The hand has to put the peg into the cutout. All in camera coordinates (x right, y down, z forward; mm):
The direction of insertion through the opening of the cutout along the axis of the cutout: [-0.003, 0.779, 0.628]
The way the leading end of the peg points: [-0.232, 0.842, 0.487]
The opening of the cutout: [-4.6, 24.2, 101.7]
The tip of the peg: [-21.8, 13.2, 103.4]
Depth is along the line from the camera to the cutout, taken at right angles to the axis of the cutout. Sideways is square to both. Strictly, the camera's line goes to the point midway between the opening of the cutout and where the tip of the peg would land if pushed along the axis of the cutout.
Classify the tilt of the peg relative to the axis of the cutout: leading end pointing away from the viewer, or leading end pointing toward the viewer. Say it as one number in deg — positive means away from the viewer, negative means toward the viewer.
-6
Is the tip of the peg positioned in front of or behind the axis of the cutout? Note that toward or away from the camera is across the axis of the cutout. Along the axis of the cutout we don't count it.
Behind
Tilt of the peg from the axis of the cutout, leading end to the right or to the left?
Left
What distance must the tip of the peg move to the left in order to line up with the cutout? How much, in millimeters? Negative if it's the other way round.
-15.4
